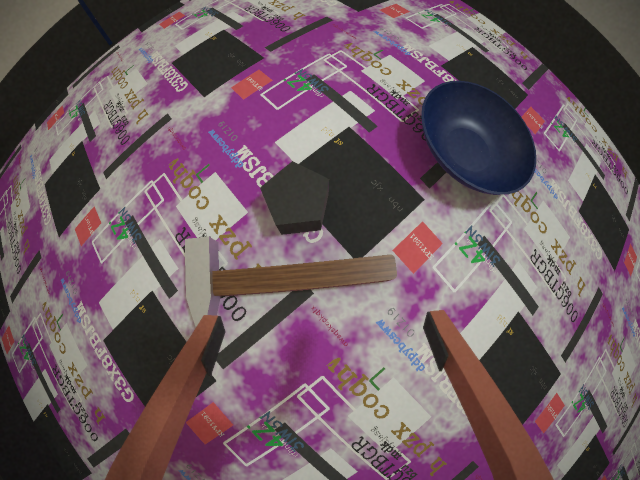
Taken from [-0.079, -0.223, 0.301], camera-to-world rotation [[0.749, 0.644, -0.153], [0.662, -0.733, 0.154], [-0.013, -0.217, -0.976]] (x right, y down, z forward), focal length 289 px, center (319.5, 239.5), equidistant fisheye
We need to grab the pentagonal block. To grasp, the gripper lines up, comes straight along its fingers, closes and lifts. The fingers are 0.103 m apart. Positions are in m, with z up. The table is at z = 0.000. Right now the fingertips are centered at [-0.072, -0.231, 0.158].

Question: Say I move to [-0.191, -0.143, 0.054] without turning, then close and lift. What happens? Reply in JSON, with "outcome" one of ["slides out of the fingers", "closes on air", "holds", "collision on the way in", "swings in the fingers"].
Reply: {"outcome": "closes on air"}

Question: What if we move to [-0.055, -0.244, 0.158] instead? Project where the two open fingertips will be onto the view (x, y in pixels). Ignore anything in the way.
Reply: [231, 364] and [431, 358]

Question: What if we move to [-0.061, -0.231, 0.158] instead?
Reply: [238, 338] and [439, 332]
